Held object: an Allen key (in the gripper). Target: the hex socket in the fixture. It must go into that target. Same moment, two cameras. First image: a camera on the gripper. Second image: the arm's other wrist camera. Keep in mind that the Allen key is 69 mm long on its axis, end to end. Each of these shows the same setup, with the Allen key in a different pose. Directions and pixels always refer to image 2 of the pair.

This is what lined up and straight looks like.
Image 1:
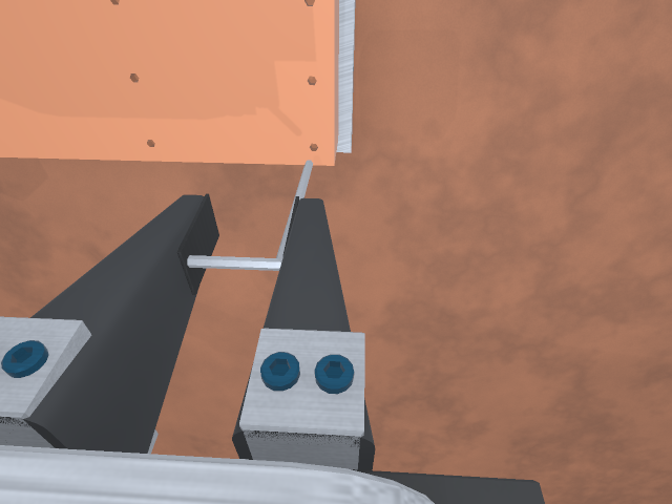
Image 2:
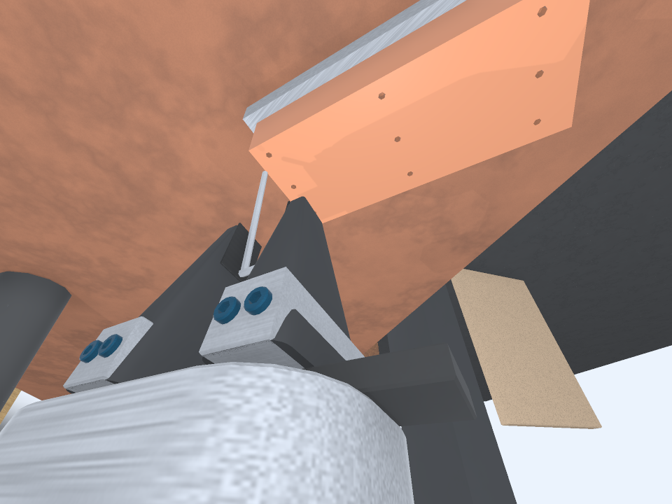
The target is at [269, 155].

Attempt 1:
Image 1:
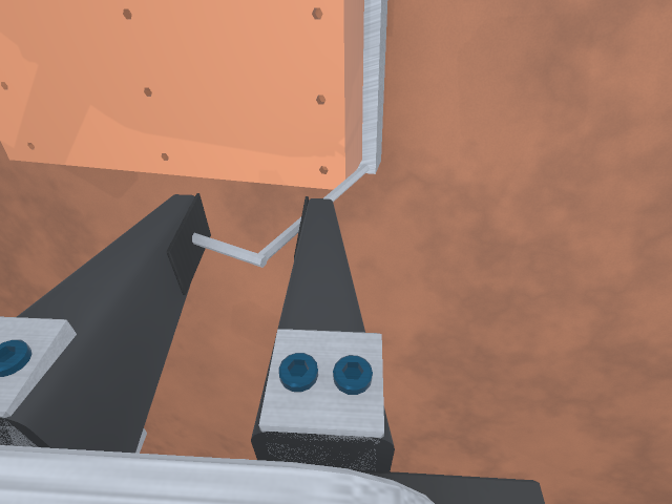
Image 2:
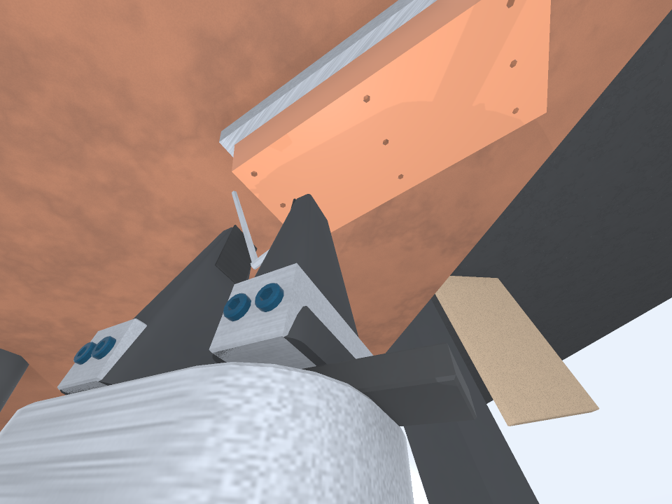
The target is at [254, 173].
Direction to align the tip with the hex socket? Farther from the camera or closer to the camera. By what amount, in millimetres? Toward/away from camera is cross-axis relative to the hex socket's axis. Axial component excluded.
closer, 13.6 mm

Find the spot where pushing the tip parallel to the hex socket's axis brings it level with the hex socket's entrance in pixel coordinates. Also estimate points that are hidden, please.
[234, 192]

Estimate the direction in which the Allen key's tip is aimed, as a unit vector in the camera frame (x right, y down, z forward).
[-0.37, -0.57, 0.73]
